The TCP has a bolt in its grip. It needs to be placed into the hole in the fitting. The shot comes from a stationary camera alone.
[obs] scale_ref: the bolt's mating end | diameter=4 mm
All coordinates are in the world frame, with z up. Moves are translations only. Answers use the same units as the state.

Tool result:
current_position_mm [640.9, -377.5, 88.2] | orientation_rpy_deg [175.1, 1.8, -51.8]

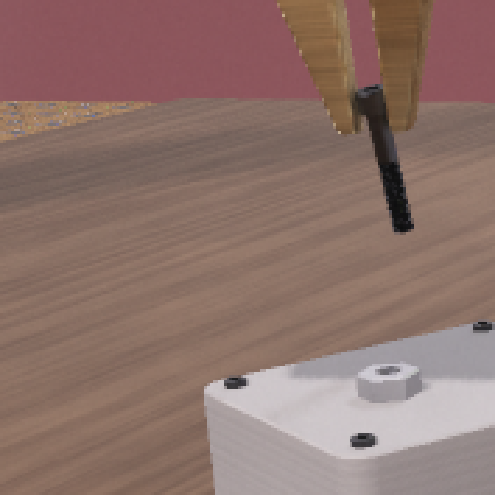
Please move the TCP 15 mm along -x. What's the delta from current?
[-15.0, 0.0, 0.0]
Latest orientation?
[175.1, 1.8, -51.8]
